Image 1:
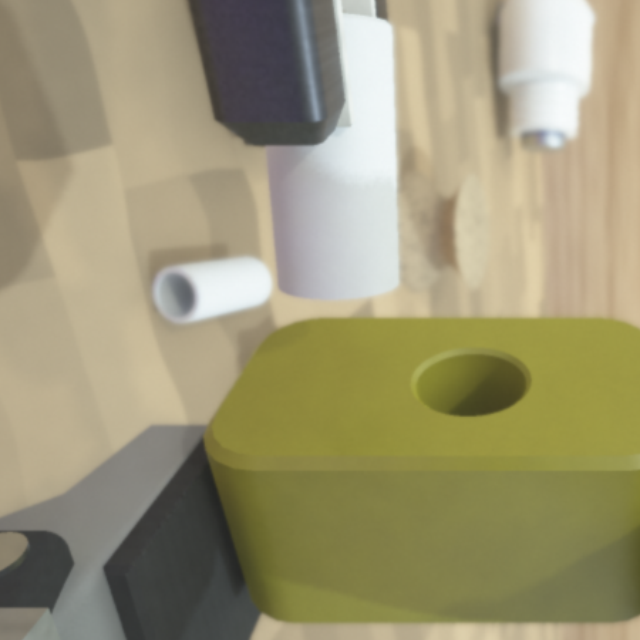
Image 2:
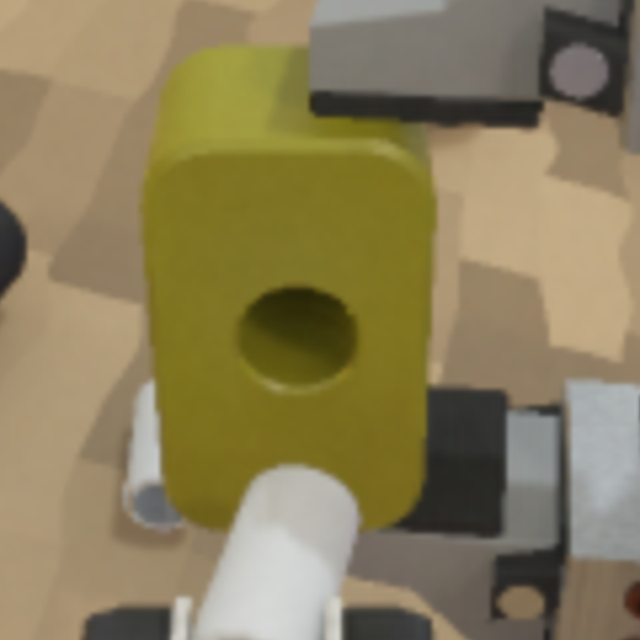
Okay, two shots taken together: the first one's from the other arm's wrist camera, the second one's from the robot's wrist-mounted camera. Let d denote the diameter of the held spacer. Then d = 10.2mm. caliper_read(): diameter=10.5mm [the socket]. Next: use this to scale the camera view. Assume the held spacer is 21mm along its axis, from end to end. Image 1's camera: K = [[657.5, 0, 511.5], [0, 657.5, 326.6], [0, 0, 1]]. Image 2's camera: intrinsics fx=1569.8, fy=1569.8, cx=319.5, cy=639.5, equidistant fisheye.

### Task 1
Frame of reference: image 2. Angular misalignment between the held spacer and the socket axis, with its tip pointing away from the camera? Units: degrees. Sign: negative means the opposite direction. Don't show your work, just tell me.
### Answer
1

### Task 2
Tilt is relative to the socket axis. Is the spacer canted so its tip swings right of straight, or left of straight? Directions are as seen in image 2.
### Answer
Right

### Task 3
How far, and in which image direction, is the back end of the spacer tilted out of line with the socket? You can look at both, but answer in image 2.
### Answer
12° to the left

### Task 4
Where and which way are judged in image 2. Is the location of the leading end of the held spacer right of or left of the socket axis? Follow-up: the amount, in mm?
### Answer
right, 1 mm

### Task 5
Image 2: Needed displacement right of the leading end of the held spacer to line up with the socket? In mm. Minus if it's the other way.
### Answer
-1

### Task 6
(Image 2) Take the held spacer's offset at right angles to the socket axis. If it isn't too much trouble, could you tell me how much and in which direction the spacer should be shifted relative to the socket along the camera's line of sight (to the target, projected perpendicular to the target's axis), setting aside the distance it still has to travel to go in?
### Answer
11 mm toward the camera
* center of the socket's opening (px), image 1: (471, 379)
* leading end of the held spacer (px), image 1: (339, 283)
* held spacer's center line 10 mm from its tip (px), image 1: (332, 165)
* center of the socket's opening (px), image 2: (297, 340)
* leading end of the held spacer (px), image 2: (301, 513)
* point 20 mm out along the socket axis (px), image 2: (294, 485)
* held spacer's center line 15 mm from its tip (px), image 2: (261, 629)
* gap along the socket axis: 10 mm
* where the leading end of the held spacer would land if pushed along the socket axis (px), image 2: (302, 440)
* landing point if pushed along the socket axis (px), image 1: (354, 381)

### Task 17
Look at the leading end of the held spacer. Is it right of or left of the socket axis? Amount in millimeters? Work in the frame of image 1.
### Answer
left, 11 mm

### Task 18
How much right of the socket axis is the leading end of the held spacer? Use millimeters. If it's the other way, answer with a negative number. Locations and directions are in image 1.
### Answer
-11
